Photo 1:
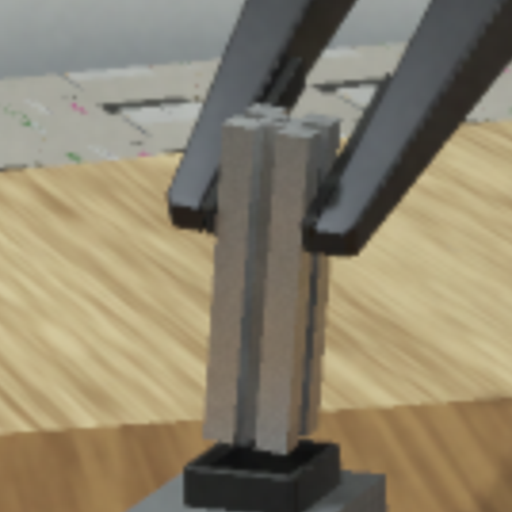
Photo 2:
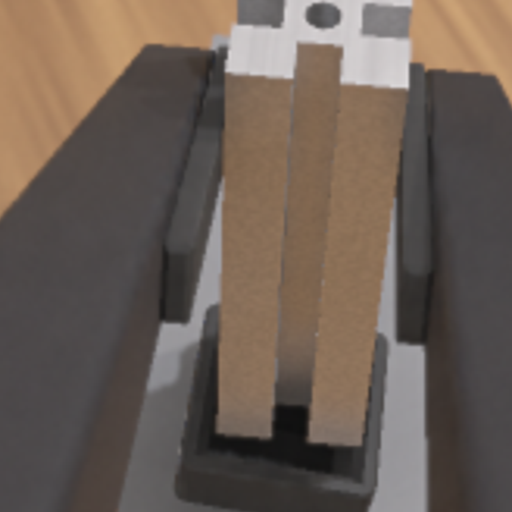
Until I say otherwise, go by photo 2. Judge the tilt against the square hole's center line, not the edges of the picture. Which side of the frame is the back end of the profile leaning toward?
Left
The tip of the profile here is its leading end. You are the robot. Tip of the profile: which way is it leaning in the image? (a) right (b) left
a
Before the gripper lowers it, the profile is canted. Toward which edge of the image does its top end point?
Left
